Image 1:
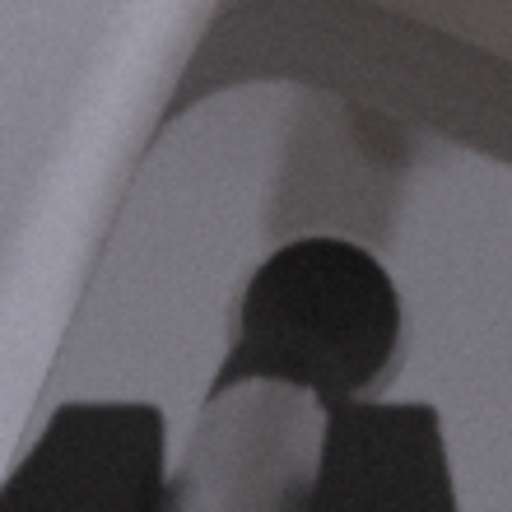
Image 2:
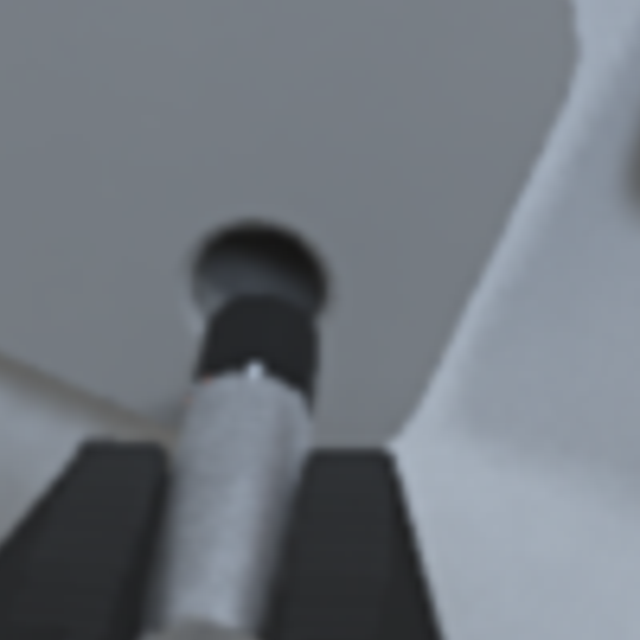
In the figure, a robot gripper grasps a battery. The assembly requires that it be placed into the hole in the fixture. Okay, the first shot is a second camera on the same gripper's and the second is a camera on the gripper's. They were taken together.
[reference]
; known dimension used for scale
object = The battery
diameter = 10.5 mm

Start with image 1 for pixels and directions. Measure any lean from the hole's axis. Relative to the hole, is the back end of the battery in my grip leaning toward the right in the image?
No

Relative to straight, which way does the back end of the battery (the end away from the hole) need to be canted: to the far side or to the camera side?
Far side

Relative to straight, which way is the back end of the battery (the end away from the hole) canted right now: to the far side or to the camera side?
Camera side

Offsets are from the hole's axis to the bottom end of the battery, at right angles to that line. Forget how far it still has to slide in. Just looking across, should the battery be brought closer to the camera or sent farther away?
closer

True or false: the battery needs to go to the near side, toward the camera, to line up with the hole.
True

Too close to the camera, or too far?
Too far.

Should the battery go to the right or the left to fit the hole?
It should go to the right.

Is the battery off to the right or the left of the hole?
It's off to the left.
